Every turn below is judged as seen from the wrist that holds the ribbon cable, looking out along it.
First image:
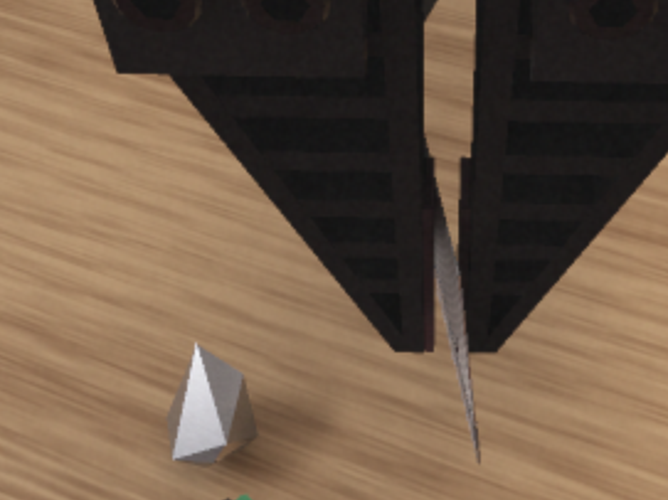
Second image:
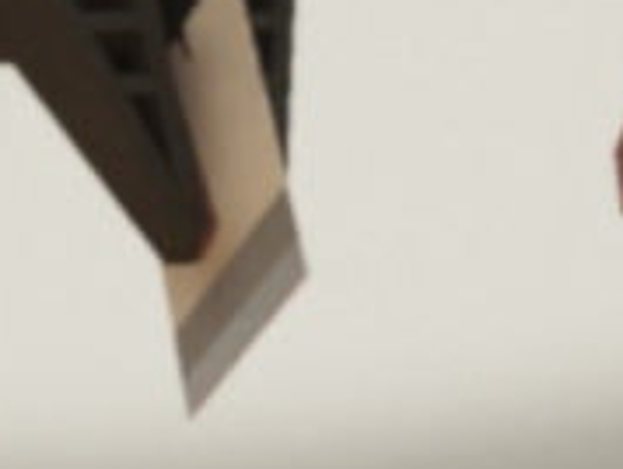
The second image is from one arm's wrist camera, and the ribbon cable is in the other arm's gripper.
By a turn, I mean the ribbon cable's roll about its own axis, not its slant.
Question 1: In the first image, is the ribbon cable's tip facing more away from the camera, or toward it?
away
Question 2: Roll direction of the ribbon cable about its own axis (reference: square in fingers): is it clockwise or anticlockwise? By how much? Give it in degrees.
12 degrees anticlockwise
